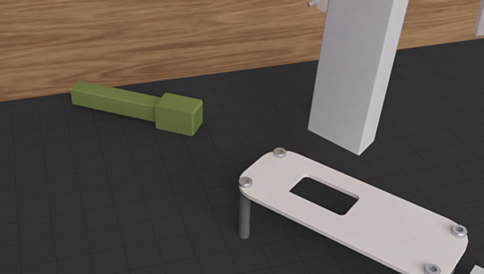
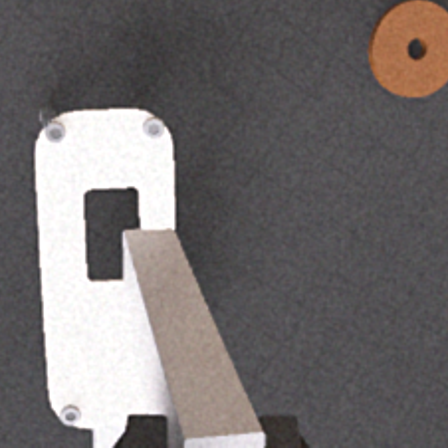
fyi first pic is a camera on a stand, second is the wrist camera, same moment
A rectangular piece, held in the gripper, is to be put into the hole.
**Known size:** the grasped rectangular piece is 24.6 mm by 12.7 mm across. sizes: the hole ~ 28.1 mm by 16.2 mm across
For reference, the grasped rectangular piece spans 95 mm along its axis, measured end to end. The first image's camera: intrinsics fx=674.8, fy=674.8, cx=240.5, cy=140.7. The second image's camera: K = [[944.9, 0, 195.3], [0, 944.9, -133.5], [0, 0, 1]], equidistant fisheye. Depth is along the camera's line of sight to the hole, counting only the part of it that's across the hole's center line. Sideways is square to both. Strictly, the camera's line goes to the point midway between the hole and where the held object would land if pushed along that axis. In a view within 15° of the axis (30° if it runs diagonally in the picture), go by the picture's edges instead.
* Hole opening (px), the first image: (323, 193)
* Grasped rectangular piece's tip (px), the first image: (340, 134)
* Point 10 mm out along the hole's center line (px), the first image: (325, 175)
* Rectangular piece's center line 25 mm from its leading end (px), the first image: (350, 84)
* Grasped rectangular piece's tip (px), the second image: (148, 273)
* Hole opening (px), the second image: (113, 235)
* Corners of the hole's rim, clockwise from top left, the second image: (82, 189), (140, 185), (143, 279), (86, 283)
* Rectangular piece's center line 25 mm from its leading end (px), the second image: (162, 316)
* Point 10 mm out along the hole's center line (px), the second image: (118, 245)
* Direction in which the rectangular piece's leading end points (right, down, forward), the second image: [-0.17, 0.02, 0.99]
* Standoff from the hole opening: 0.0295 m
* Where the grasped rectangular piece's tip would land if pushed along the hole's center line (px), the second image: (130, 240)
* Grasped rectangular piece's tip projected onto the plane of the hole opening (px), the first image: (333, 189)
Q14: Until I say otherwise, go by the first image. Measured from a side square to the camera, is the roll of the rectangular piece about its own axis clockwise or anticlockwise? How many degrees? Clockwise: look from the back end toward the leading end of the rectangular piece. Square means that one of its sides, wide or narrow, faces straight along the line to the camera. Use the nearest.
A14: 24° clockwise
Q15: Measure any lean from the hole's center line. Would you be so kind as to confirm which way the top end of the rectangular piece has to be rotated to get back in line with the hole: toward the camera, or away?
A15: Away
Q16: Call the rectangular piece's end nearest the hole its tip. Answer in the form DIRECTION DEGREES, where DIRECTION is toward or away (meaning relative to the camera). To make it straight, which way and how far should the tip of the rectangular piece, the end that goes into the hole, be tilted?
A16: toward 5
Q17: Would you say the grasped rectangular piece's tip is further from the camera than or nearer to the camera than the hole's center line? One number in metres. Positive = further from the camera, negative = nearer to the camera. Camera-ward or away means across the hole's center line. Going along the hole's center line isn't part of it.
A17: +0.0035
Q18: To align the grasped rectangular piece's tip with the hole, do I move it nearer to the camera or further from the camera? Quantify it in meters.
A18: 0.0035 m nearer
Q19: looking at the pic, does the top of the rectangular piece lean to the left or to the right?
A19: right
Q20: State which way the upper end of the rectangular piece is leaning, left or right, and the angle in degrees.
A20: Right, 3 degrees
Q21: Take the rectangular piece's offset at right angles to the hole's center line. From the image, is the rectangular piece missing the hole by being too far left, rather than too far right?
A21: No
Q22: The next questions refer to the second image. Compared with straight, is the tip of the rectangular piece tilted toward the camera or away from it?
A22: The tip is tilted 3° toward the camera.
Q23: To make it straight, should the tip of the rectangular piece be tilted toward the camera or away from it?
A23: The tip should be tilted 3° away from the camera.
